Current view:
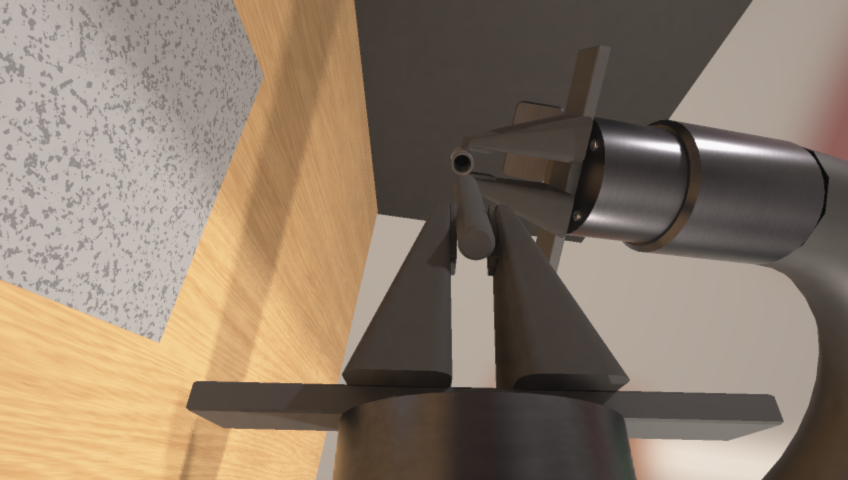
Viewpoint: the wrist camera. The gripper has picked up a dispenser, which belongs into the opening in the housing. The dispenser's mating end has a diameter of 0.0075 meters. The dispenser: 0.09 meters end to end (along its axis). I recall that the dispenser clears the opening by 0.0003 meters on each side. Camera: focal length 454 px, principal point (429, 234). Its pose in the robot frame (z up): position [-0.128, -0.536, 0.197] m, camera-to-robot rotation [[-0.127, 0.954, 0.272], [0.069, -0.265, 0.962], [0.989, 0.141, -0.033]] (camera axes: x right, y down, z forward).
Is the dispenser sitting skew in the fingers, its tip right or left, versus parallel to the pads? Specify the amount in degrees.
Right, 1 degree
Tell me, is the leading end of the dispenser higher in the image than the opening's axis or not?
No
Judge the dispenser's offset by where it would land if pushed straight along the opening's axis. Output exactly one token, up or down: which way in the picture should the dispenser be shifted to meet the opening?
up
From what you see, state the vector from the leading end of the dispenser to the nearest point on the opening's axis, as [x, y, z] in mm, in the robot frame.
[-3.5, 0.0, -0.8]
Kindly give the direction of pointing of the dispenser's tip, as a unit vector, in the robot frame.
[-0.04, 1.00, -0.04]
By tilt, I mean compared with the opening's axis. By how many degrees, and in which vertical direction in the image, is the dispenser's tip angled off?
2° up
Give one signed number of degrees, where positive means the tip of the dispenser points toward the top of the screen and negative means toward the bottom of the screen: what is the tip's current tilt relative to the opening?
2
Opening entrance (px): (462, 163)
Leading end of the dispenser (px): (463, 175)
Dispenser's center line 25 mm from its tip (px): (465, 187)
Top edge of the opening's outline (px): (462, 154)
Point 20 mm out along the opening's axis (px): (462, 169)
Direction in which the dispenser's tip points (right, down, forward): [0.04, -0.31, 0.95]
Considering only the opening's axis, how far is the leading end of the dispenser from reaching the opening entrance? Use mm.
Can't tell exactly from nearly end-on: probably 7 to 29 mm. A look from the side would help.
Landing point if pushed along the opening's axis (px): (462, 171)
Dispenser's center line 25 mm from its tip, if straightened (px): (464, 184)
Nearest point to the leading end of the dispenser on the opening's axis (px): (462, 167)
